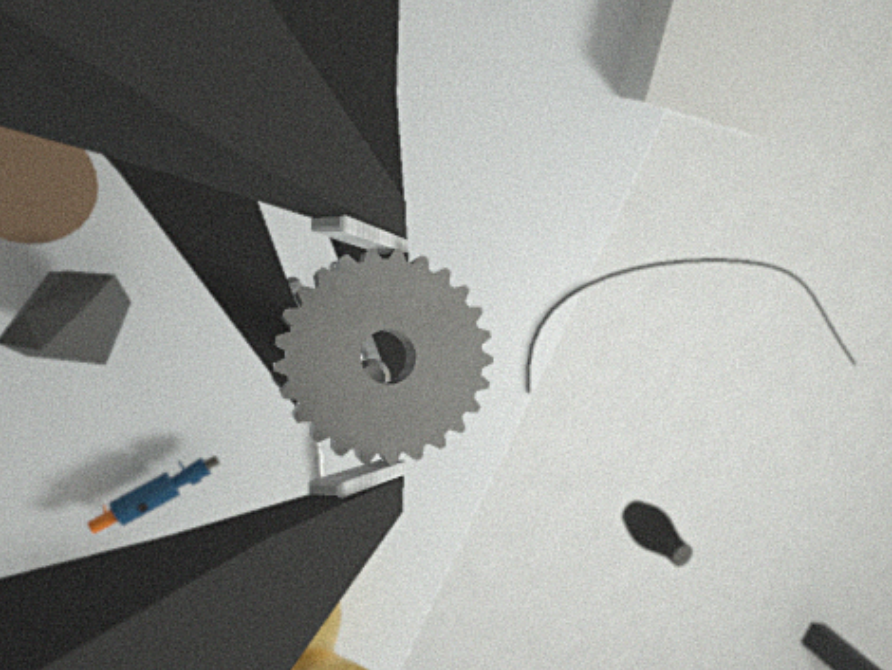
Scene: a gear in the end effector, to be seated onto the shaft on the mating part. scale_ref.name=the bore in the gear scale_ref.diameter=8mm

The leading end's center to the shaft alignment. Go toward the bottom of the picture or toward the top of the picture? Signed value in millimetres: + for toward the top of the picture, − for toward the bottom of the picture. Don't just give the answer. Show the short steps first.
Leading end at [380, 356], shaft at [372, 377]
Gap along the axis ≈ 1.8 mm
Pushed straight on, it lands at [377, 356]
Its miss has a component of 20.8 px toward the top of the picture
Scale that way ≈ 6.38 px/mm
Offset = 20.8 / 6.38 = 3.3 mm
Answer: -3.3
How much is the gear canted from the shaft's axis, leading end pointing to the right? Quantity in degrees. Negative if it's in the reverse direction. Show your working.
Leading end at [380, 356]
10 mm back along its center line: [390, 356]
If it were straight, that would be at [396, 357]
The difference has a component of 5.9 px to the left
At about 6.88 px/mm, that's 5.9 / 6.88 = 0.9 mm
Its rear end leans asin(0.9 / 10) = 5° that way, so its leading end points to the right
Answer: 5
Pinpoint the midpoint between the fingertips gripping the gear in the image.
[393, 357]
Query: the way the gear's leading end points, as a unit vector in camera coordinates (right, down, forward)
[-0.33, -0.01, 0.94]
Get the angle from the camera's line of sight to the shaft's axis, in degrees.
13°
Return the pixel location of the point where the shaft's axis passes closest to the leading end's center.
[375, 377]
